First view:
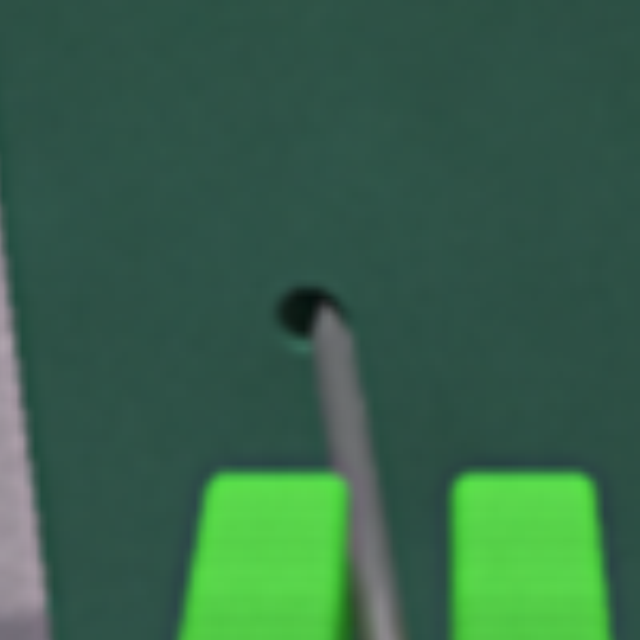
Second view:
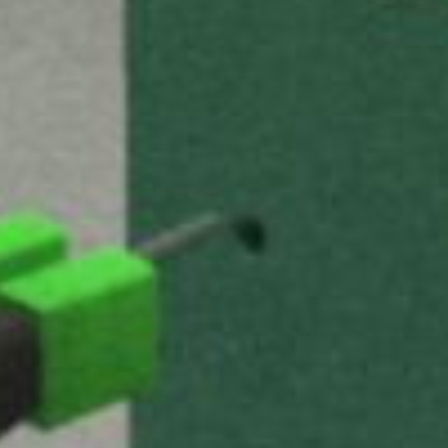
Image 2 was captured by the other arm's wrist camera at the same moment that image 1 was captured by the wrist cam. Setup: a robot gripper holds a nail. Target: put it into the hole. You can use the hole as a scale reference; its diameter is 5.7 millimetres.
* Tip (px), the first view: (325, 307)
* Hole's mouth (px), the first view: (309, 318)
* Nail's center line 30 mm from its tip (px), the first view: (365, 544)
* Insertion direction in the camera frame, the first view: [0.00, -0.44, 0.90]
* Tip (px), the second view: (225, 216)
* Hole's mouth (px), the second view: (248, 237)
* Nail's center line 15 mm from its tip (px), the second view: (161, 249)
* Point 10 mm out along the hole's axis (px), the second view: (199, 255)
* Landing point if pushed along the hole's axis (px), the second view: (259, 204)
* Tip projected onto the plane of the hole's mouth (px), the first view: (329, 264)
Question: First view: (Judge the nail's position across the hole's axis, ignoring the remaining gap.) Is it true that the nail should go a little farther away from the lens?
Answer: Yes
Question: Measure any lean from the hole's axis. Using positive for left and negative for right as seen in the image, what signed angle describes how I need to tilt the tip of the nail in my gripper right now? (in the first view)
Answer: -9°
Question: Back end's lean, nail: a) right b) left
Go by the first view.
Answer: a
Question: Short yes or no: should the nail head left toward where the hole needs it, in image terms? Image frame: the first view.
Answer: Yes
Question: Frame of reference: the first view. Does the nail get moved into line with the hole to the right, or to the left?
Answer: left
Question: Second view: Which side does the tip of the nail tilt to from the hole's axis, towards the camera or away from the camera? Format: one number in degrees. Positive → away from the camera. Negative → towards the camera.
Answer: 7
